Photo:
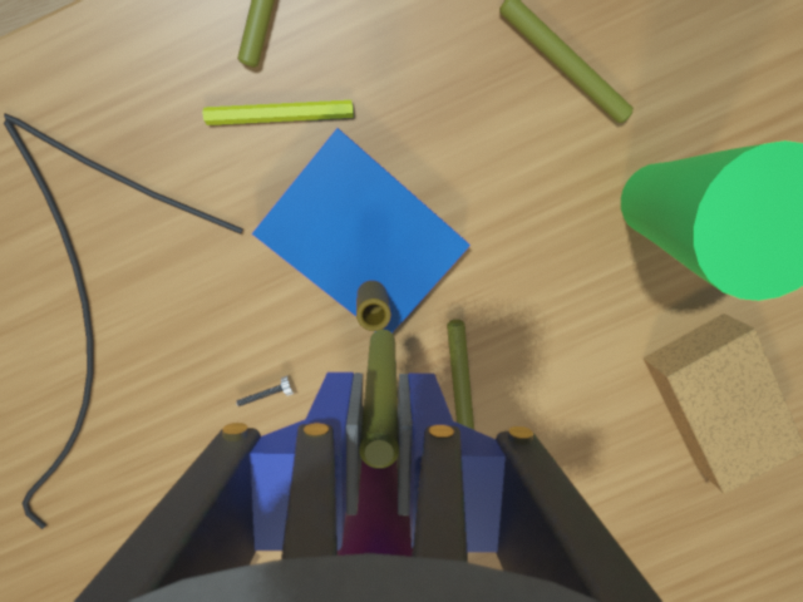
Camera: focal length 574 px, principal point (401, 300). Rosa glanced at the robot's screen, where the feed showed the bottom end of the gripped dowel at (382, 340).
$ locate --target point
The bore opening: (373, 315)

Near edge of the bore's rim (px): (372, 304)
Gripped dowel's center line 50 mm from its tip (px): (380, 404)
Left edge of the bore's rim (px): (362, 316)
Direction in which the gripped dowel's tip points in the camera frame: [-0.02, -0.27, 0.96]
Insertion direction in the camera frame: [-0.07, -0.27, 0.96]
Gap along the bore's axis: 31.5 mm
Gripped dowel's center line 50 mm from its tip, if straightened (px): (389, 405)
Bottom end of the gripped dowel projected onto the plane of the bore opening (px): (379, 313)

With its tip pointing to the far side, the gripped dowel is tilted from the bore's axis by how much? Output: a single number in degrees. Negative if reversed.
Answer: +1

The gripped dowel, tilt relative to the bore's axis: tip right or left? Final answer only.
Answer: Right
